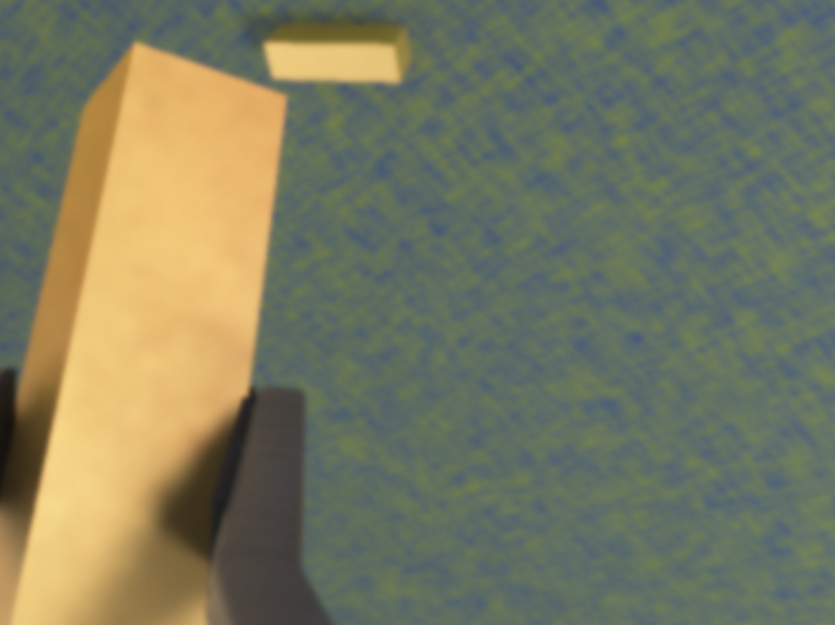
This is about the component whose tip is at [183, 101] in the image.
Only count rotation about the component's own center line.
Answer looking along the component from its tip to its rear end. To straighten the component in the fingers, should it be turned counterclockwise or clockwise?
Clockwise
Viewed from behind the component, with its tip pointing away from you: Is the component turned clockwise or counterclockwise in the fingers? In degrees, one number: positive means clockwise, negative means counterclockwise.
29
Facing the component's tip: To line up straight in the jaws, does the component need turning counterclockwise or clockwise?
Clockwise
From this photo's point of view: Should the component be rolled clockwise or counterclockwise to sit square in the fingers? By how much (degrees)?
29° counterclockwise
